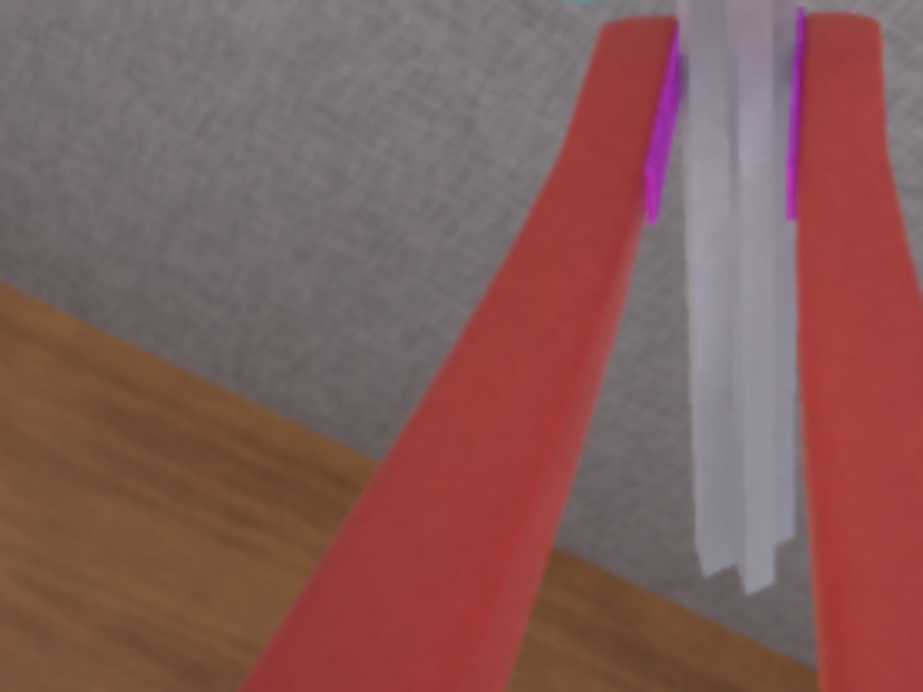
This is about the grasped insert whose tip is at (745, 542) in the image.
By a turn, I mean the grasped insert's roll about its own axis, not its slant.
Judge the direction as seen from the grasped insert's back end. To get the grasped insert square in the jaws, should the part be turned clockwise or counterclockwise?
clockwise
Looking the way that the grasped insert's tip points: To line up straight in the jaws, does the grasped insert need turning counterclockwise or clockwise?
clockwise
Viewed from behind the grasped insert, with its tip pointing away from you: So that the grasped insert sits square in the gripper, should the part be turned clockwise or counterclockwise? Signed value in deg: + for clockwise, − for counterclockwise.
22.4
